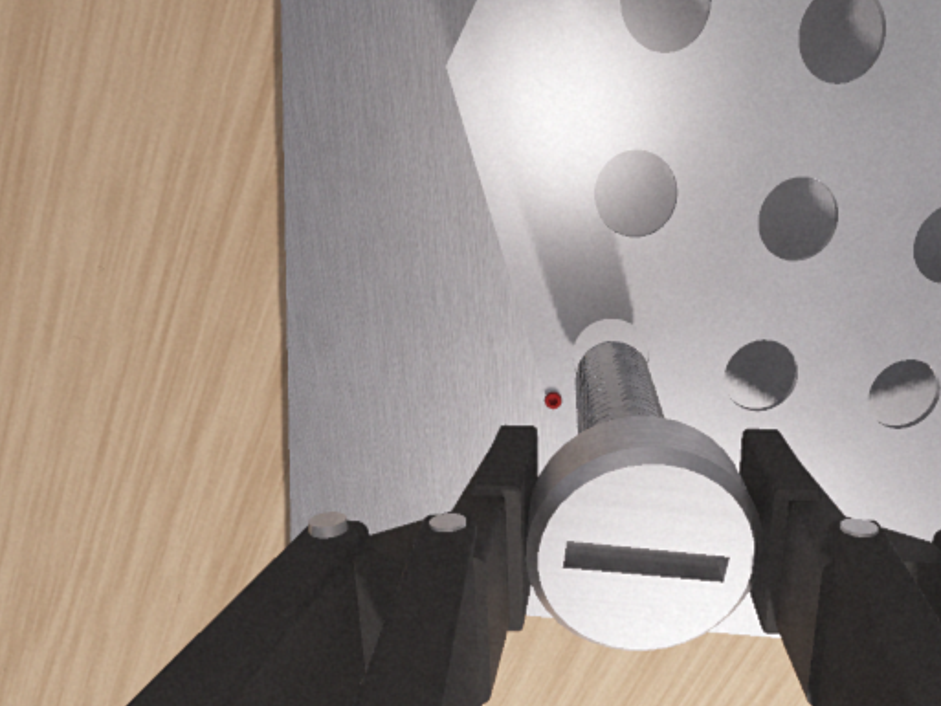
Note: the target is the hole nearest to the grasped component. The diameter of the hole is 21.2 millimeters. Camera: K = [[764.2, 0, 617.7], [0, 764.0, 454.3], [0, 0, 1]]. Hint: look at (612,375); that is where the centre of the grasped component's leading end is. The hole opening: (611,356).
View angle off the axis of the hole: 16.9°
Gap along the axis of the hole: 11 mm
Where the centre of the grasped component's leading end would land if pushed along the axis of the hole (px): (610,363)
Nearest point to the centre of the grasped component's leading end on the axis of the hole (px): (613,368)
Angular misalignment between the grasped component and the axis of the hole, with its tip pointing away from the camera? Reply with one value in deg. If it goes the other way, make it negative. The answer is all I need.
-0.9
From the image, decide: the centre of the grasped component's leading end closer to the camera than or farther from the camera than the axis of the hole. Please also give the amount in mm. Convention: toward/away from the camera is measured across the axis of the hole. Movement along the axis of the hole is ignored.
Farther, 2 mm
